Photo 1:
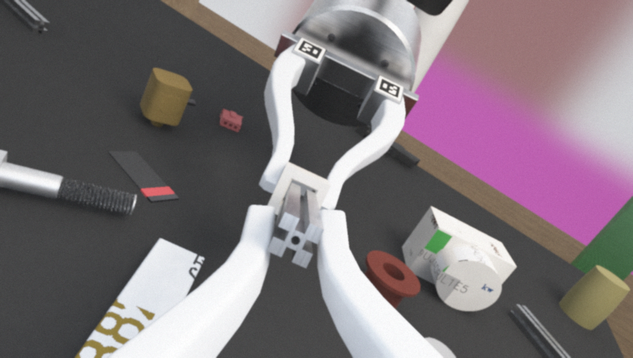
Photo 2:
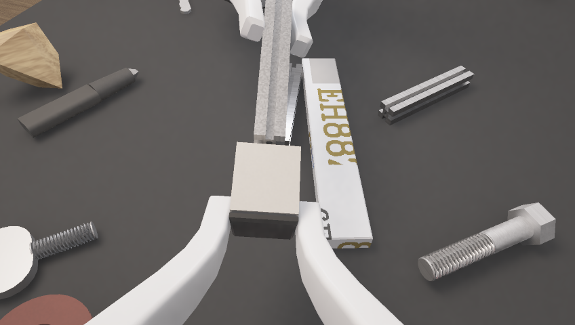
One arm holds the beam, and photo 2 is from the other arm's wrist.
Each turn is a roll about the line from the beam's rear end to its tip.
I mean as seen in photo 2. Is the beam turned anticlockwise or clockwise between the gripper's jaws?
anticlockwise
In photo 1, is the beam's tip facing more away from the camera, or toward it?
away
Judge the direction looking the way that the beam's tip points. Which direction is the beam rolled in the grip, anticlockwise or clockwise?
clockwise
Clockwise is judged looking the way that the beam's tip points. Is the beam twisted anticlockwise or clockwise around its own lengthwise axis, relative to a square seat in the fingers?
clockwise
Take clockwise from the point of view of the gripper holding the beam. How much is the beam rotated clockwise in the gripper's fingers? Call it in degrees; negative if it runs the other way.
21
